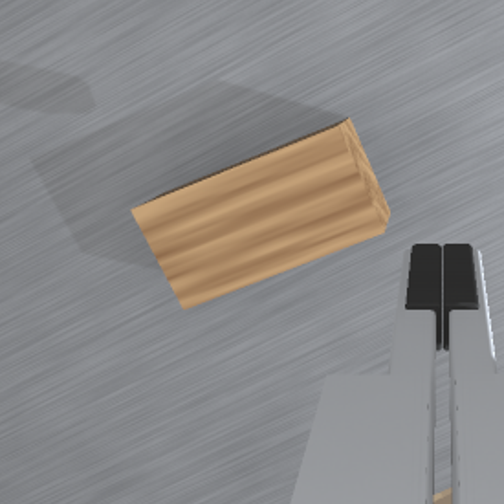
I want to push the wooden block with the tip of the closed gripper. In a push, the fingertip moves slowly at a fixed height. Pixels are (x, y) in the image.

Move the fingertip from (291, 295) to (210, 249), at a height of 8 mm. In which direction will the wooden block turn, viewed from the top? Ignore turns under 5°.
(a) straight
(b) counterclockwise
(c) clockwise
c
